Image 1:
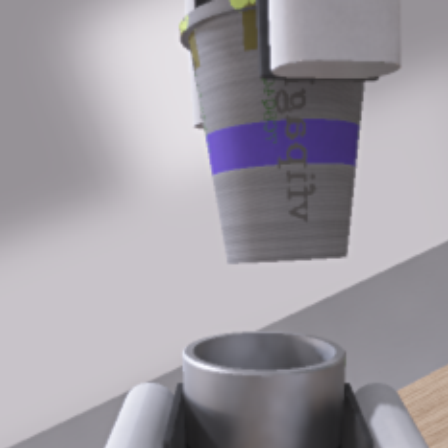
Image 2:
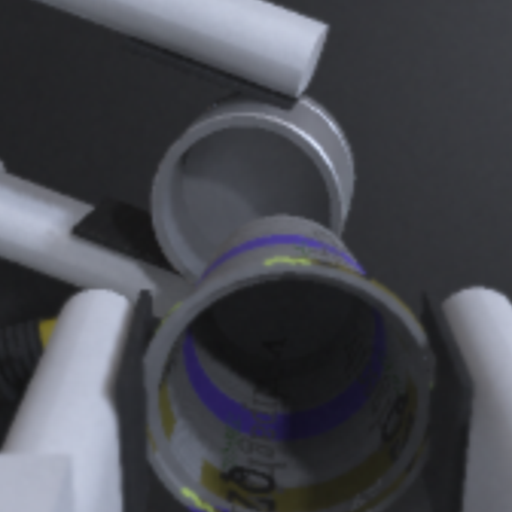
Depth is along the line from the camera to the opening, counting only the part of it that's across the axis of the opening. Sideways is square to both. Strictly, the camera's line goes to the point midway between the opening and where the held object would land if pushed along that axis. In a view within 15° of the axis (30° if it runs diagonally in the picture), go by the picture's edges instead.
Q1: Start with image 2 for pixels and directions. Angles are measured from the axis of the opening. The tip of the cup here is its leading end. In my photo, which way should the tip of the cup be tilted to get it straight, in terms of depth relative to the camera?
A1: Toward the camera

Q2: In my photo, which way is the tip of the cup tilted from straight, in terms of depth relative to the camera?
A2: Away from the camera

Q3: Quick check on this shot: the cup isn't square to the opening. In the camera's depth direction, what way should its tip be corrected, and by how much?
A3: Toward the camera, 3.7°

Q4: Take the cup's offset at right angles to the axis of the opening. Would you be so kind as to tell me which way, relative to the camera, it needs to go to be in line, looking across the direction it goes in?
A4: Toward the camera

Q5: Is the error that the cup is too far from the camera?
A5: Yes

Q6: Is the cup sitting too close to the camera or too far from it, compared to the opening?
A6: Too far

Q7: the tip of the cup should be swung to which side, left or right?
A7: right

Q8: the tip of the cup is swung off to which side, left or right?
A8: left

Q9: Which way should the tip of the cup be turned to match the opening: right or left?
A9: Right

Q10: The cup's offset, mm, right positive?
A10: 9.8 mm

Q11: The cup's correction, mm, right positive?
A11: -9.8 mm
